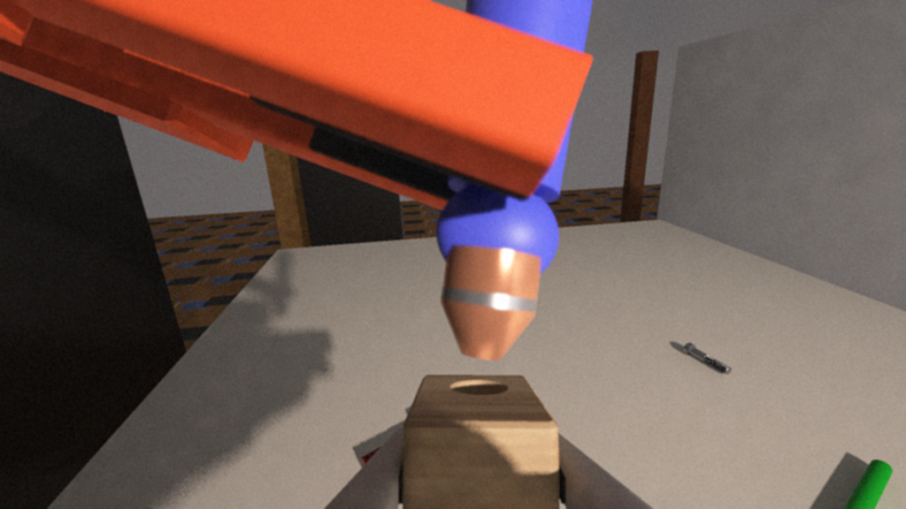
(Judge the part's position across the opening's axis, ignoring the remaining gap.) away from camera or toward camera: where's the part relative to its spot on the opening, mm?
toward camera, 46.5 mm

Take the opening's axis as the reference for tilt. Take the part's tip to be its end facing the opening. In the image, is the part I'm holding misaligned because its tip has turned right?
No
